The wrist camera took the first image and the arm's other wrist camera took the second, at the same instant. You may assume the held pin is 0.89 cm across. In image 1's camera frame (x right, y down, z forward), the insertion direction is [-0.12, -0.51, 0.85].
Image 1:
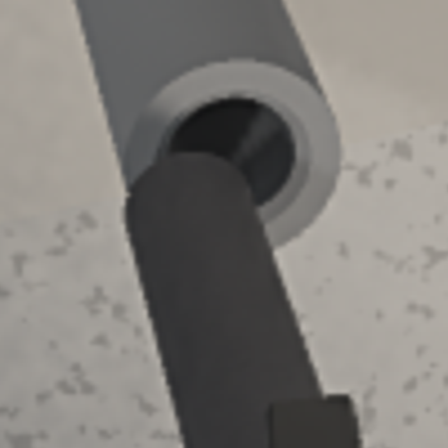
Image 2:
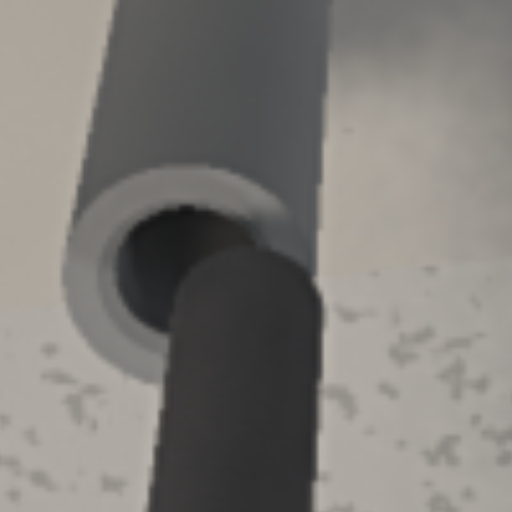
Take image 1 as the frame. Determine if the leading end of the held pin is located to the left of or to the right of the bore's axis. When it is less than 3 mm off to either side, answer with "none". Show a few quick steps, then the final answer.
Leading end at [186, 204], bore at [233, 162]
Gap along the axis ≈ 4.3 mm
Pushed straight in, it lands at [177, 176]
Its miss has a component of 56.9 px to the left
Scale that way ≈ 14.43 px/mm
Offset = 56.9 / 14.43 = 3.9 mm
Answer: left

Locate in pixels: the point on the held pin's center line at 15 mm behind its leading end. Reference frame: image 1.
[219, 311]

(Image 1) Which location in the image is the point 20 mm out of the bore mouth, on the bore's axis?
[282, 301]

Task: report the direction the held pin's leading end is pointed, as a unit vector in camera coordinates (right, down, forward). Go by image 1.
[-0.12, -0.51, 0.85]

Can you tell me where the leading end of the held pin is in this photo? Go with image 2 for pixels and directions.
[249, 305]

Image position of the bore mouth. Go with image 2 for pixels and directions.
[187, 280]

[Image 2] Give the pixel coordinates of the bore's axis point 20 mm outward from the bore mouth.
[166, 449]

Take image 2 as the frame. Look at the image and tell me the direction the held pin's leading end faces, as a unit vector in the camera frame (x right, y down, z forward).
[0.12, -0.54, 0.83]

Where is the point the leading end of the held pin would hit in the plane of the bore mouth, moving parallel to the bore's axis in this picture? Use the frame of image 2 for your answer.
[252, 272]

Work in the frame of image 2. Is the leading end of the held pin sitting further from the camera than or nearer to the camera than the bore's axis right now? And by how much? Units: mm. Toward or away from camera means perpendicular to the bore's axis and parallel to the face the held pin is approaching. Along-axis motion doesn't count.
nearer, 1.0 mm

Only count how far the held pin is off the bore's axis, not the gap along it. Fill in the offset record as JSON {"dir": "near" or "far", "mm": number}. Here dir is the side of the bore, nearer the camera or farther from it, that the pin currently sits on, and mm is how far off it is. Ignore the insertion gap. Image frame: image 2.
{"dir": "near", "mm": 1.0}
